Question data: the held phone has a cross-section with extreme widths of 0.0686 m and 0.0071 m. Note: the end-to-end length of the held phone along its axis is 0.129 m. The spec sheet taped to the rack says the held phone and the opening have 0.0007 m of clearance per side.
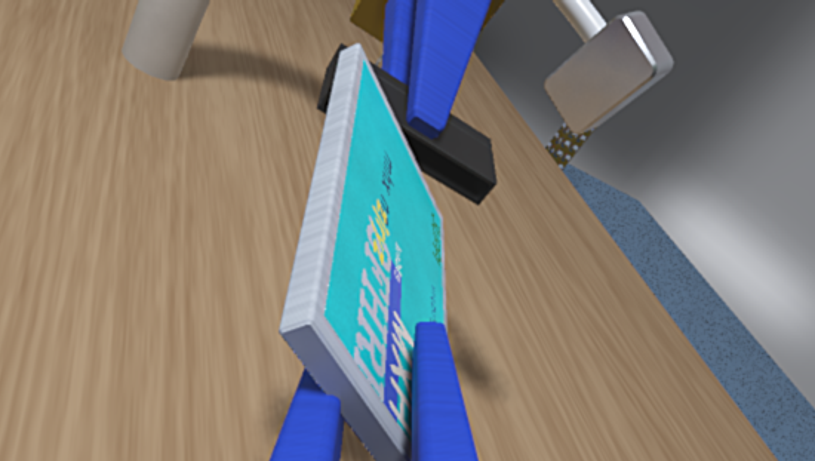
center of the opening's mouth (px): (409, 147)
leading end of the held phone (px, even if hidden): (395, 142)
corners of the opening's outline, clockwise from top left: (333, 88), (491, 185), (477, 201), (322, 107)
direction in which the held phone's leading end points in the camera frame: [0.06, -0.70, 0.71]
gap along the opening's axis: 0.024 m
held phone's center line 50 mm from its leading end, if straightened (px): (390, 226)
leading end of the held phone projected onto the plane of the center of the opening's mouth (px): (397, 110)
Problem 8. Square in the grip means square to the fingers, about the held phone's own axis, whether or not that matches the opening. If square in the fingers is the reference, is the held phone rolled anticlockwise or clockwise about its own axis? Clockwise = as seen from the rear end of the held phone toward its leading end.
anticlockwise
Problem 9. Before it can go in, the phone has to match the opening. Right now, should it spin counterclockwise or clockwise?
counterclockwise
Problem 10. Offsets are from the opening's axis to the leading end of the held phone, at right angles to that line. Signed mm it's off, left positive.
5 mm
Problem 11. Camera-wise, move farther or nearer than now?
Farther
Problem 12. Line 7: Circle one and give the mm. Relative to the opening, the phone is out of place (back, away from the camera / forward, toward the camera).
Forward, toward the camera, 14 mm
